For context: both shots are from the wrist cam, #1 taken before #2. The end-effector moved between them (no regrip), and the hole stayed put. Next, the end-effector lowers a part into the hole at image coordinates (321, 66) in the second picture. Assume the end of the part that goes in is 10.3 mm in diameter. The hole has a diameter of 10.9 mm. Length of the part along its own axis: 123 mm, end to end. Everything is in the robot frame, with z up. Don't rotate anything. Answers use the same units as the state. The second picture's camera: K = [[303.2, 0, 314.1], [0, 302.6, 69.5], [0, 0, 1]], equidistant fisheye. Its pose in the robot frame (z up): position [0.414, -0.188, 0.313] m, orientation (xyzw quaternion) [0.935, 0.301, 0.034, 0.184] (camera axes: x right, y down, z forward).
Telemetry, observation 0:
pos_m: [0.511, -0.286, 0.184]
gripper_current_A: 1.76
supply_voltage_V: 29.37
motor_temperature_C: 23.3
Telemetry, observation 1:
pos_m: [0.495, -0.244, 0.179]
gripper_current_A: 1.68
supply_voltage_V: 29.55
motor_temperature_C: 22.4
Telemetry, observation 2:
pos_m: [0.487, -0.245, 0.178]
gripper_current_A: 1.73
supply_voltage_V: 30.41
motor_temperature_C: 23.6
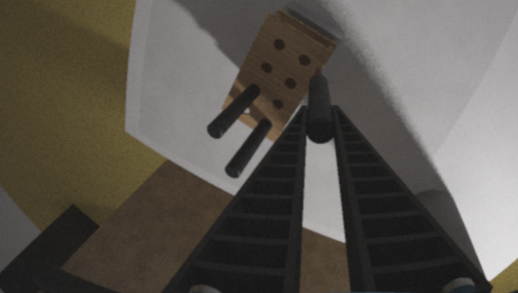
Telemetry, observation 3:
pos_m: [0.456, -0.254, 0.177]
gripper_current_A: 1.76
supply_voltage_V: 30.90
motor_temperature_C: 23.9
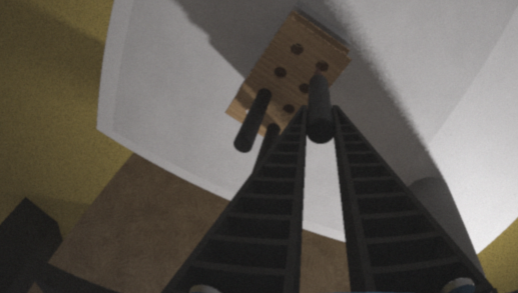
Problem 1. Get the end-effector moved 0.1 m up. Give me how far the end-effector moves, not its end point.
[0.000, 0.000, 0.100]
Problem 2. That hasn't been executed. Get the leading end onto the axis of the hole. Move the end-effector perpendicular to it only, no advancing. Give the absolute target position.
[0.458, -0.251, 0.177]
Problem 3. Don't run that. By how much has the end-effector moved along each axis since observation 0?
[-0.055, 0.032, -0.007]
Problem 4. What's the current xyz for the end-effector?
[0.456, -0.254, 0.177]
